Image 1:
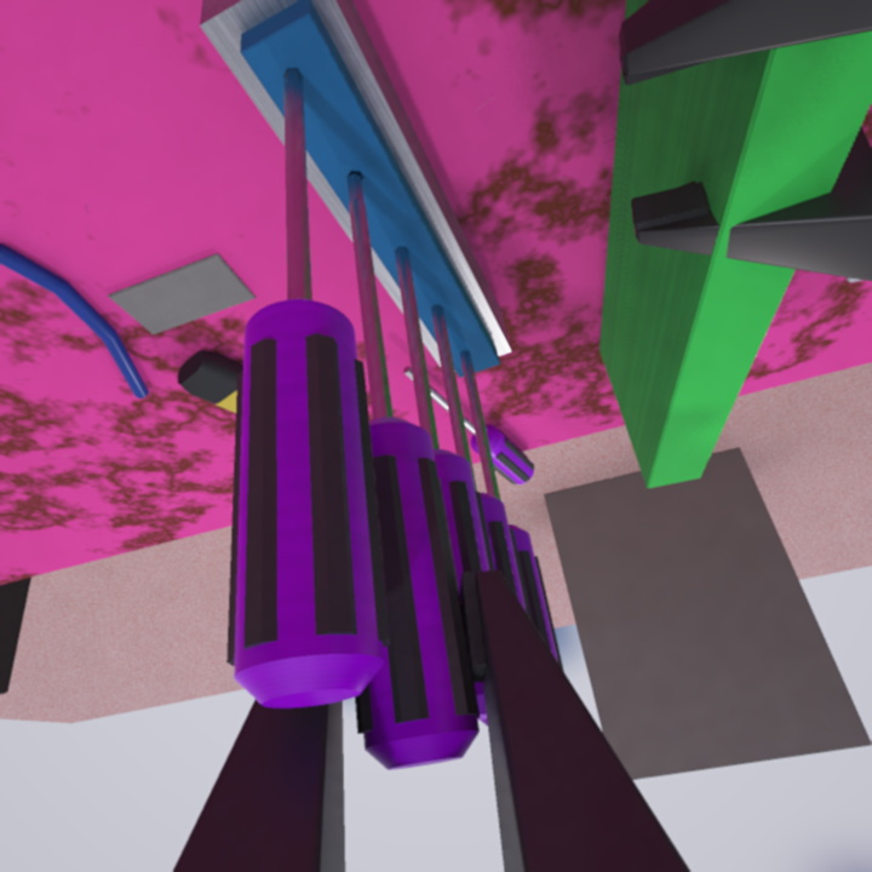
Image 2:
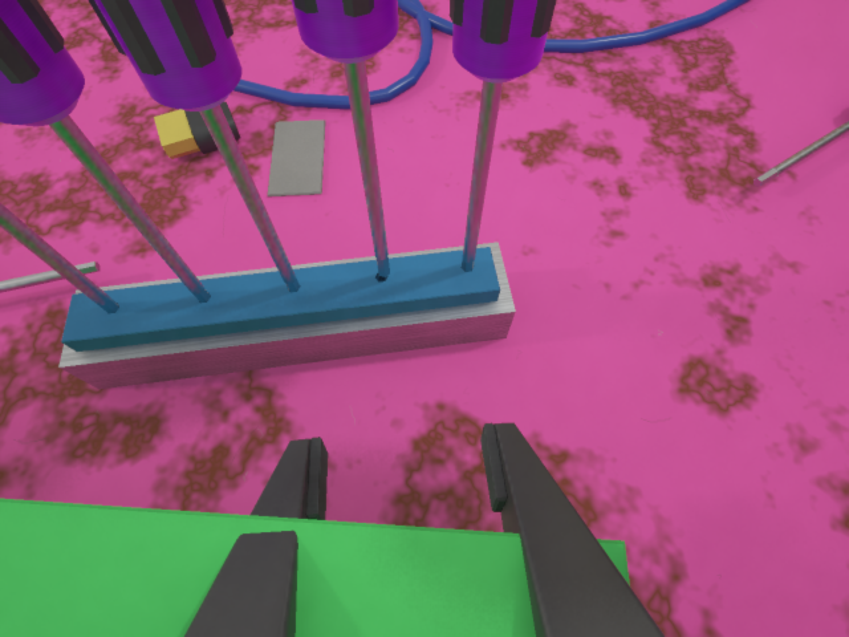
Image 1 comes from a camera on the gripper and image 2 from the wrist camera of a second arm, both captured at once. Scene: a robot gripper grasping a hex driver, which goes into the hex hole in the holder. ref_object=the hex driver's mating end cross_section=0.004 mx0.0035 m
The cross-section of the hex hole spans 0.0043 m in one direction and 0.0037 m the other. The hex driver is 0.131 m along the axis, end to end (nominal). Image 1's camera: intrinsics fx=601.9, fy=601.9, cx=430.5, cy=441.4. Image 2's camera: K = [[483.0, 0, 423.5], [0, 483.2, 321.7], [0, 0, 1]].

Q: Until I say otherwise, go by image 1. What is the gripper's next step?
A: Twist the hex driver 22.9 deg counterclockwise, as seen from its rear end. Shift the hex driver 1.0 mm away from the camera. Then slide it straight in.
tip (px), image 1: (354, 180)
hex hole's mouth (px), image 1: (355, 177)
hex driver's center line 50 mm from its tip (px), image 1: (372, 331)
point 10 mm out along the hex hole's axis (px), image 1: (358, 202)
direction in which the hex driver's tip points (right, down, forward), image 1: [-0.14, -0.85, 0.50]
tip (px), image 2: (384, 272)
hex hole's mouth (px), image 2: (381, 276)
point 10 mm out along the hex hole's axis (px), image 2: (378, 259)
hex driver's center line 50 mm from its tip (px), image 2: (367, 152)
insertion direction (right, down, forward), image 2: [0.00, 0.45, 0.89]
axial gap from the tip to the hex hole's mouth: 2.5 mm
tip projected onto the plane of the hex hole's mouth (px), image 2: (384, 276)
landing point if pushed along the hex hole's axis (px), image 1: (353, 173)
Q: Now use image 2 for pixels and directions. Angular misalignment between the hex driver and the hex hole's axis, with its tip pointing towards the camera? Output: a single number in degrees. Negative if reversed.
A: -0.7
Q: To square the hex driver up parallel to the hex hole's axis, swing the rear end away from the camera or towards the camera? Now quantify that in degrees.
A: away, 0.7 deg
